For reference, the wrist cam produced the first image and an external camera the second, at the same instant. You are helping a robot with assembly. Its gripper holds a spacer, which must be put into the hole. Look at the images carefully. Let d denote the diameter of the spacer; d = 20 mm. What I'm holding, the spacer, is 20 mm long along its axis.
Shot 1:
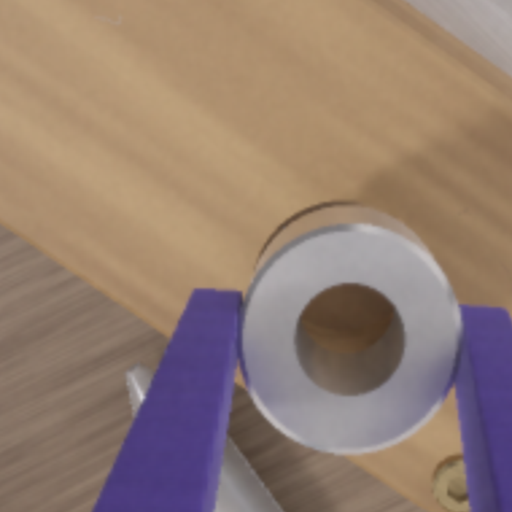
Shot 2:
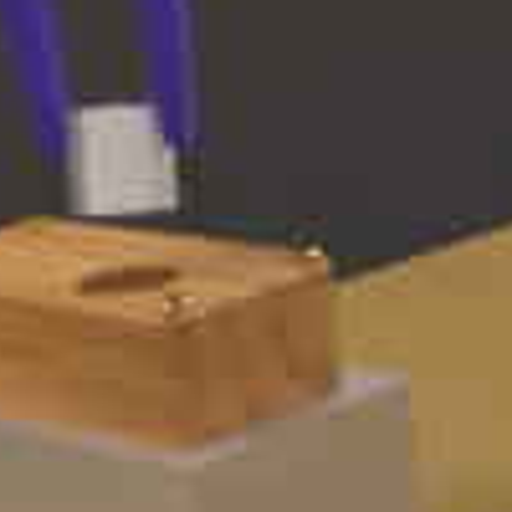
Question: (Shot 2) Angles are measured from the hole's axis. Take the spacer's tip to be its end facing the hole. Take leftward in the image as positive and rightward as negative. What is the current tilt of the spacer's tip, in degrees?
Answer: 3°

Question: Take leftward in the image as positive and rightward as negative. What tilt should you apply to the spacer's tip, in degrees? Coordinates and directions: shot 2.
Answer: -3°

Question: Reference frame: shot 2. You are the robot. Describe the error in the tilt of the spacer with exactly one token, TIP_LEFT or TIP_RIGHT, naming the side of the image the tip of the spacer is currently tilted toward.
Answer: TIP_LEFT

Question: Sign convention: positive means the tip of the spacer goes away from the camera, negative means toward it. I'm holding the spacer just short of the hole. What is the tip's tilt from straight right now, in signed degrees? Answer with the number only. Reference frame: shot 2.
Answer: -11

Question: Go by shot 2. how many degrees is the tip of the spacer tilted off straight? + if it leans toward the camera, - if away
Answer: +11°

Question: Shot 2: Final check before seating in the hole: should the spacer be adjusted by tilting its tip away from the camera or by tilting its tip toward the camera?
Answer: It should be adjusted by tilting its tip 11° away from the camera.

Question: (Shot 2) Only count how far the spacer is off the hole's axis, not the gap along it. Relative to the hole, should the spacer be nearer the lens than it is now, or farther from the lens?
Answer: Nearer

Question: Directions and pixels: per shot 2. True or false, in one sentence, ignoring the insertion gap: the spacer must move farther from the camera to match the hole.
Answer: False, it must not move farther from the camera.

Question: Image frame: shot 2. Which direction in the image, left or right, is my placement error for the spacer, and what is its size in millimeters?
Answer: Right, 1 mm
